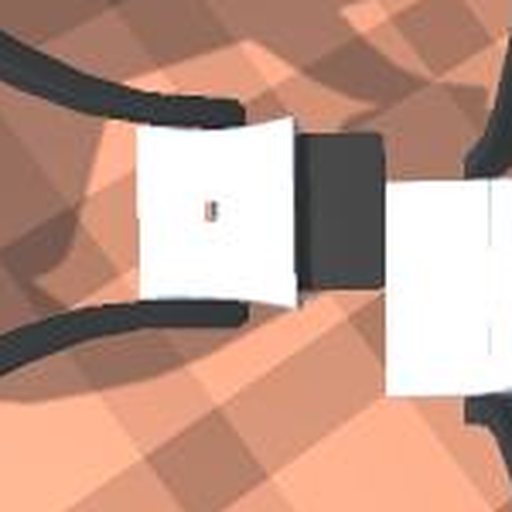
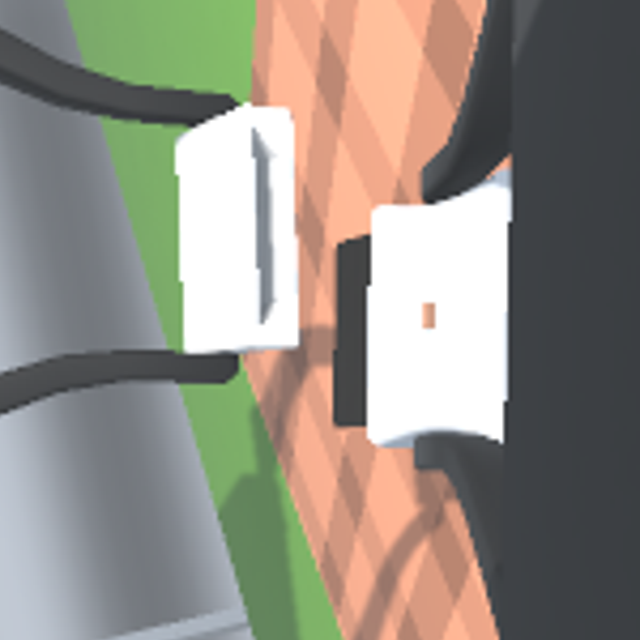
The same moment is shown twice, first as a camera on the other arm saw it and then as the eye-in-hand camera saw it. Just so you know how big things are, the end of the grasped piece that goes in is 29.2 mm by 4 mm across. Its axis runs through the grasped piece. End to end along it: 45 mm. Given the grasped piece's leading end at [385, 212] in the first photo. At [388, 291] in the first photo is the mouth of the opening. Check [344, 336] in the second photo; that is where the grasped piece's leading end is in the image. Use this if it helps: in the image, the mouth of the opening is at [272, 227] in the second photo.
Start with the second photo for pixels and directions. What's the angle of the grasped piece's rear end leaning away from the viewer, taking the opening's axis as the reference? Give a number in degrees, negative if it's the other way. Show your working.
If it were straight, the grasped piece would be seen about 33° from end-on
It's seen about 31° from end-on
Its rear end leans 33 - 31 = 2° toward the viewer, so its tip points away from the viewer
Final answer: -2

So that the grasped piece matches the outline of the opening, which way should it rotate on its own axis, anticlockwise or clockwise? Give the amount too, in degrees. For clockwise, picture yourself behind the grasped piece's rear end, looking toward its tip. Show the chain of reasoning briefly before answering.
Across its tip, its midline runs from [342, 420] to [346, 252]
Matched to the opening, that would run from [347, 420] to [341, 251]
So it's rolled about 4° clockwise
Final answer: Anticlockwise, 4 deg

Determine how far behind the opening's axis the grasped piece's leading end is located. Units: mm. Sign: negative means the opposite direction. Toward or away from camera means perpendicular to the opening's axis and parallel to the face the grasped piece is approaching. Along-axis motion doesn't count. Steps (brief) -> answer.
The second photo: tip at [344, 336], opening at [272, 227]
The first photo: tip at [385, 212], opening at [388, 291]
Let g be the gap along the axis, d the offset away from the second photo's camera, and s the offset downward in the second photo
s ≈ 18.8 mm
In the second photo it looks 6.0 mm out along the axis: 0.51 g + 0.86 d - 0.08 s = 6.0
In the first photo it looks 0.2 mm out along the axis: 1.0 g - 0.08 d - 0.03 s = 0.2
Solving: g = 1.4 mm, d = 7.9 mm
Final answer: 7.9

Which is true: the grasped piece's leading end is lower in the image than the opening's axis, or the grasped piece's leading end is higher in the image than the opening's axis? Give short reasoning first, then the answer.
Tip at [344, 336], opening at [272, 227]
Gap along the axis ≈ 1.4 mm
Pushed straight in, it lands at [339, 337]
Its miss has a component of 121.3 px toward the bottom of the picture
Scale that way ≈ 6.46 px/mm
Offset = 121.3 / 6.46 = 18.8 mm
Final answer: Lower
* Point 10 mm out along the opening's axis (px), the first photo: [331, 293]
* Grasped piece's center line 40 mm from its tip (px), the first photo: [174, 218]
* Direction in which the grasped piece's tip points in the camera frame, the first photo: [1.00, -0.02, -0.07]
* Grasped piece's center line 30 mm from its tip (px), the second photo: [455, 319]
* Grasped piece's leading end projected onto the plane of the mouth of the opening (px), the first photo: [392, 212]
